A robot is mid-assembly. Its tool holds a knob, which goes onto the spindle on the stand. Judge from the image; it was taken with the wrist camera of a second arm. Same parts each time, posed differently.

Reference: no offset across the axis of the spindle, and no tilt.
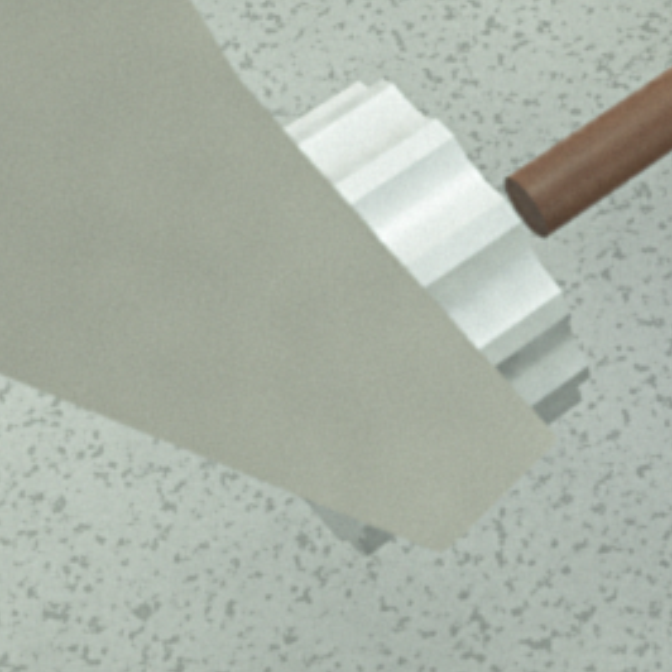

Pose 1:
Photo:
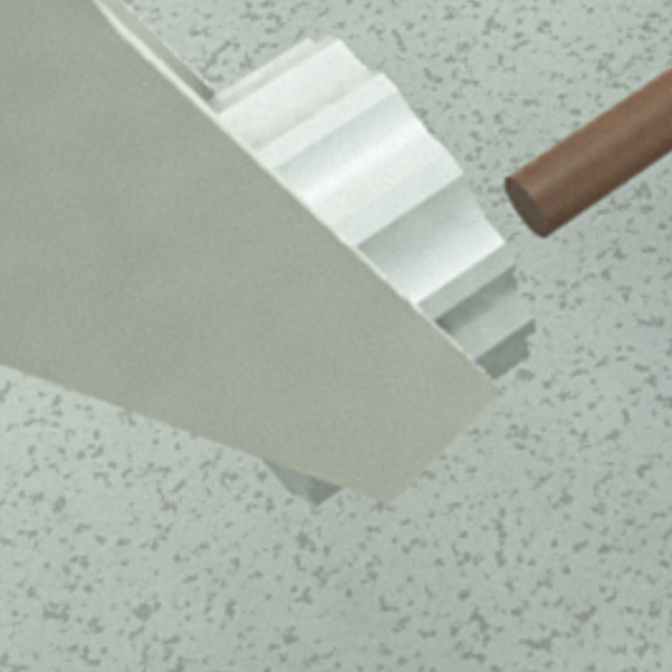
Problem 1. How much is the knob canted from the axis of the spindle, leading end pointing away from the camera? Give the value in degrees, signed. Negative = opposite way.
0
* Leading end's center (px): x=419, y=201
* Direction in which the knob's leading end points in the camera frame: [0.76, -0.59, 0.29]

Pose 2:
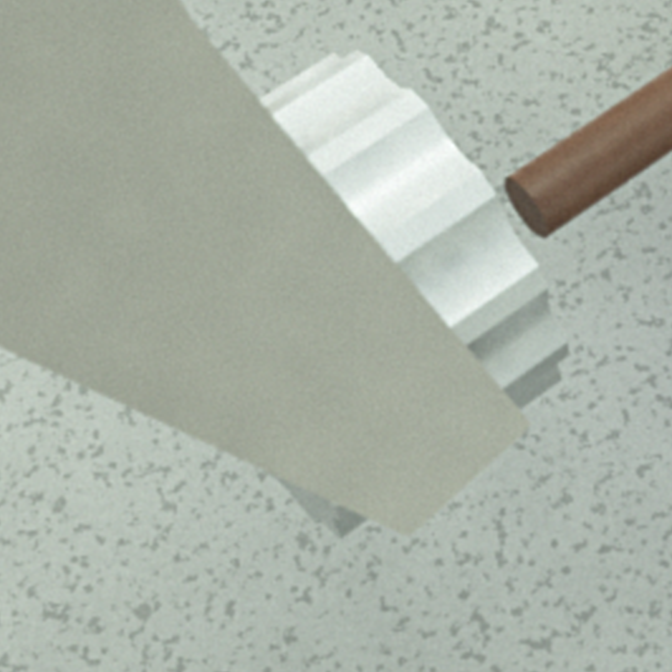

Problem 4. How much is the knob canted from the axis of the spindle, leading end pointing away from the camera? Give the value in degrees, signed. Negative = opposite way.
0
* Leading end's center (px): x=447, y=221
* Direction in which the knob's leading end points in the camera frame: [0.76, -0.59, 0.29]

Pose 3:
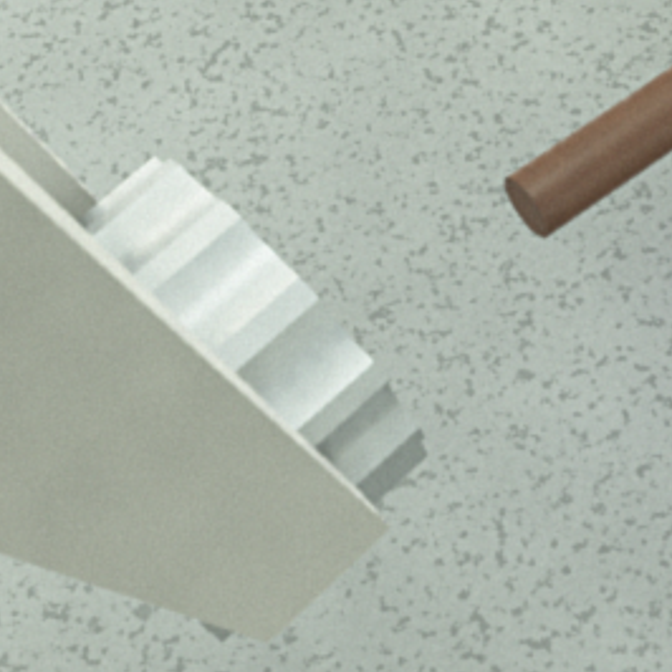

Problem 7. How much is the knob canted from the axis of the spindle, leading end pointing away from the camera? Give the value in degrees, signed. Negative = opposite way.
-2
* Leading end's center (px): x=293, y=310
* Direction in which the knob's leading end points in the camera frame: [0.70, -0.68, 0.22]
